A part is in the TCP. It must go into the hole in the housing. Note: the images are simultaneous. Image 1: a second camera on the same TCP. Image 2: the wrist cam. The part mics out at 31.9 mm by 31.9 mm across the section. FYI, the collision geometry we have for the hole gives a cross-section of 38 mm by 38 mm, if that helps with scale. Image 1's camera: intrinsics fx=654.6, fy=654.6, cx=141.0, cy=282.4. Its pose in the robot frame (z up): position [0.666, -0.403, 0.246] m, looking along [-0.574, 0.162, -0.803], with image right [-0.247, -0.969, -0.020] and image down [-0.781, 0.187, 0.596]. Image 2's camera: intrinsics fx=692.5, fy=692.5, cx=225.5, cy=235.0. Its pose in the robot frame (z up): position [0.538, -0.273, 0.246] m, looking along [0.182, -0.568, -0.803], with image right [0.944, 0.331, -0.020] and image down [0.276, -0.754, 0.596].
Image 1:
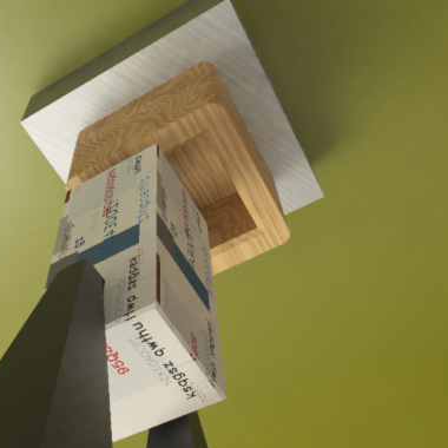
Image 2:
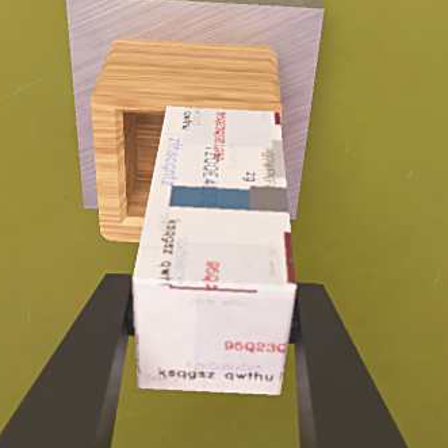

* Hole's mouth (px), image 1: (180, 212)
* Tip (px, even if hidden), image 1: (138, 206)
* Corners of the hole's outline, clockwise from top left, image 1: (98, 193), (205, 137), (258, 230), (158, 277)
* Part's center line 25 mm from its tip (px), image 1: (135, 250)
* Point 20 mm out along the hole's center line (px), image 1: (181, 246)
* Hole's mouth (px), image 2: (185, 173)
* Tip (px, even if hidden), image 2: (220, 156)
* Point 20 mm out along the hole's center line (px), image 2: (180, 210)
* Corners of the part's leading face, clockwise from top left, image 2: (169, 107), (276, 113), (267, 201), (169, 196)
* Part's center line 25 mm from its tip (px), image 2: (218, 203)
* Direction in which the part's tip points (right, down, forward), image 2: [0.02, -0.60, 0.80]
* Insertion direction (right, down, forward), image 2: [0.02, -0.60, 0.80]
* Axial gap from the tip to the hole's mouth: 4.4 mm
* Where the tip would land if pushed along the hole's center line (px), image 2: (221, 149)
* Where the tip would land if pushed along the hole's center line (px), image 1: (138, 199)
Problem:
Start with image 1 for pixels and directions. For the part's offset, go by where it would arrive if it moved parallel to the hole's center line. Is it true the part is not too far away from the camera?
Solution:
Yes
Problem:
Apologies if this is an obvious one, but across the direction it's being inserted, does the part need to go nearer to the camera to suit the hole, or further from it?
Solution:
further
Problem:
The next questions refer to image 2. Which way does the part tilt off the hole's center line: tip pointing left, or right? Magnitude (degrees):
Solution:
0°
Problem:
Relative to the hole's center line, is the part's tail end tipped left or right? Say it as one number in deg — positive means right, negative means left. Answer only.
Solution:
0
